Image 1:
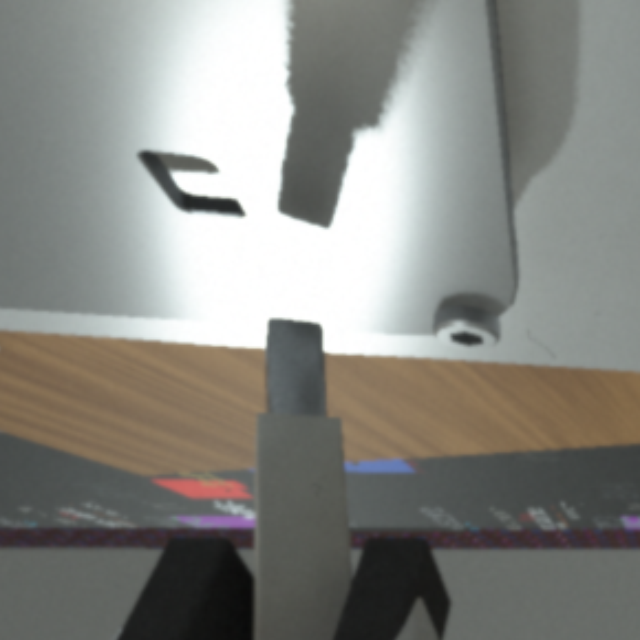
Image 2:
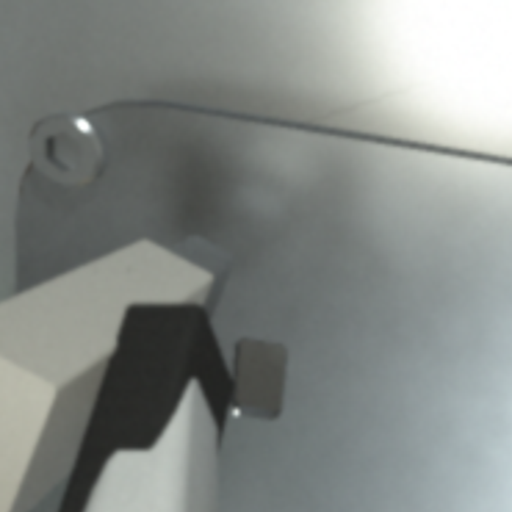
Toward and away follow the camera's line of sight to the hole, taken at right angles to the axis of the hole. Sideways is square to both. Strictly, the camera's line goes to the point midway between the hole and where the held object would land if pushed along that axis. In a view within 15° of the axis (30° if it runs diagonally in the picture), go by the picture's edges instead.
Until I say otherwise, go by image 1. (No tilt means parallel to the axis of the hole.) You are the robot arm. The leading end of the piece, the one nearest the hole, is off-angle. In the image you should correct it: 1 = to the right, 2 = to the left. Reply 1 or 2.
1

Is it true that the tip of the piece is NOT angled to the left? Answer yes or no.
no

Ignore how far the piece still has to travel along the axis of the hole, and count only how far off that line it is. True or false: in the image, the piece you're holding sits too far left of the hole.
False

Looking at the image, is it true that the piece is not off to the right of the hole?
No

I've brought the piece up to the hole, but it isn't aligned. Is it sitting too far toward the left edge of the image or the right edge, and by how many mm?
The right edge, 8 mm

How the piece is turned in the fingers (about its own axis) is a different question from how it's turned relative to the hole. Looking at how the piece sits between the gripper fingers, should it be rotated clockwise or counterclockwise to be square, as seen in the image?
Counterclockwise

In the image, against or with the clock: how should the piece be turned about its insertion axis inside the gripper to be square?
against the clock

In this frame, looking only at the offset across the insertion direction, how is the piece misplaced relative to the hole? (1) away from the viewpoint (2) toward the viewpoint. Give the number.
1

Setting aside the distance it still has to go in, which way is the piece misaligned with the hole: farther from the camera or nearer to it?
Farther

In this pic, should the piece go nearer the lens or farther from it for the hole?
Nearer

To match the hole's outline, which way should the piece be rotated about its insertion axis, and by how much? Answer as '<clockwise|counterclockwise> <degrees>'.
counterclockwise 19
